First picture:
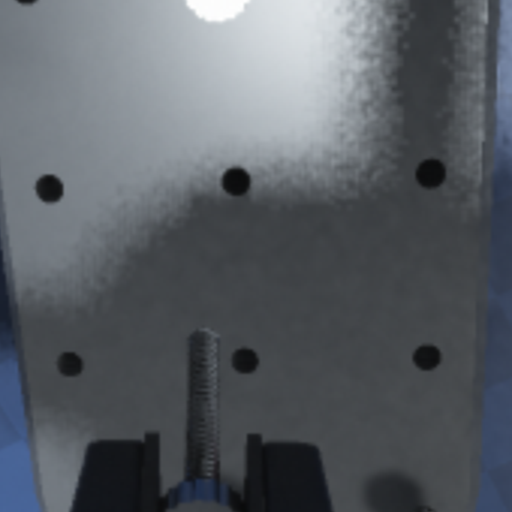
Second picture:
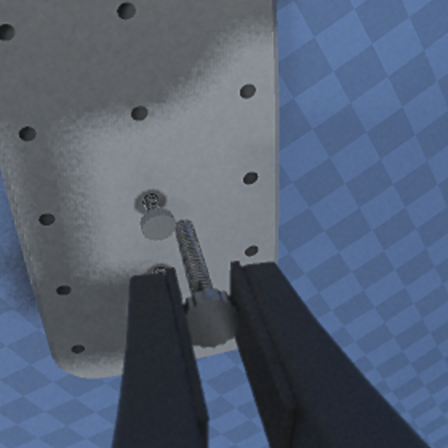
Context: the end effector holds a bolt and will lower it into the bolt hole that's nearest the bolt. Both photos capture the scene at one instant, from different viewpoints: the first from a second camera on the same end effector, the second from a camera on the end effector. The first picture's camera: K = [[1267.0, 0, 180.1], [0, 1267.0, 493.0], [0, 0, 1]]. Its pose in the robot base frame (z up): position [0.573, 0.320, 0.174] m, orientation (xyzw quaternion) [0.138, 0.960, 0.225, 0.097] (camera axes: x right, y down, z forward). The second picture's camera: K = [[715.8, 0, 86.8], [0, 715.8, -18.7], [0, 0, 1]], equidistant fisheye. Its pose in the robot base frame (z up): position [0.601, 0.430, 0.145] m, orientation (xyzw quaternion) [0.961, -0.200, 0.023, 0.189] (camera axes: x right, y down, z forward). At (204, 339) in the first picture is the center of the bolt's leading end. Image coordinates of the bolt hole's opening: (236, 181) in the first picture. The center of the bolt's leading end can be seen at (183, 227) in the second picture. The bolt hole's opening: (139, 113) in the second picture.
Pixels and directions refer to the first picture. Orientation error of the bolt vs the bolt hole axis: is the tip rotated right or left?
Left
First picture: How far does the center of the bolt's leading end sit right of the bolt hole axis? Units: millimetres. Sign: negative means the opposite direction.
2.0
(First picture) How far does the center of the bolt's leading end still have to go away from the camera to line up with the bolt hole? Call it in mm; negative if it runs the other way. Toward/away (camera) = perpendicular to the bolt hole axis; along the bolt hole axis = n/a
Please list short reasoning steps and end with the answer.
The first picture: tip at (204, 339), bolt hole at (236, 181)
The second picture: tip at (183, 227), bolt hole at (139, 113)
Let g be the gap along the axis, d the offset away from the first picture's camera, and s the offset to the right in the first picture
s ≈ 2.0 mm
In the first picture it looks 14.2 mm out along the axis: 0.25 g + 0.97 d - 0.03 s = 14.2
In the second picture it looks 18.4 mm out along the axis: 0.55 g - 0.71 d - 0.43 s = 18.4
Solving: g = 40.5 mm, d = 4.3 mm
=> -4.3
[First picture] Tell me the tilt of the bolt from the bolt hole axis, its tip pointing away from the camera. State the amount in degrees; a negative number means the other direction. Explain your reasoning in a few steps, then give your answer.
Tip at (204, 339)
20 mm back along its center line: (202, 483)
If it were straight, that would be at (176, 429)
The difference has a component of 46.5 px away from the camera
At about 11.33 px/mm, that's 46.5 / 11.33 = 4.1 mm
Its back end leans asin(4.1 / 20) = 12° that way, so its tip points toward the camera
=> -12
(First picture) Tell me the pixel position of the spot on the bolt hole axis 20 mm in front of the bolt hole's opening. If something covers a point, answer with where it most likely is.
(219, 227)
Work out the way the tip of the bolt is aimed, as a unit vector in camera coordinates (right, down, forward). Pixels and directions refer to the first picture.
[0.02, -0.66, 0.75]
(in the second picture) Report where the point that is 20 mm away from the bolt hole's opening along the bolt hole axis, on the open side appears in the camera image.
(160, 171)
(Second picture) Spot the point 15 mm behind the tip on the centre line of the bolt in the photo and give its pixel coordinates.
(198, 277)
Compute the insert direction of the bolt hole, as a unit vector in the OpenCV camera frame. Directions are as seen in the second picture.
[-0.12, -0.35, 0.93]
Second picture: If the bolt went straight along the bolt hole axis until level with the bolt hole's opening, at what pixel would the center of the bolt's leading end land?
(135, 93)
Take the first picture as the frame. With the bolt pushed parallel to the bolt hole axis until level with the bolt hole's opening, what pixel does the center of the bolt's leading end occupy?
(240, 220)
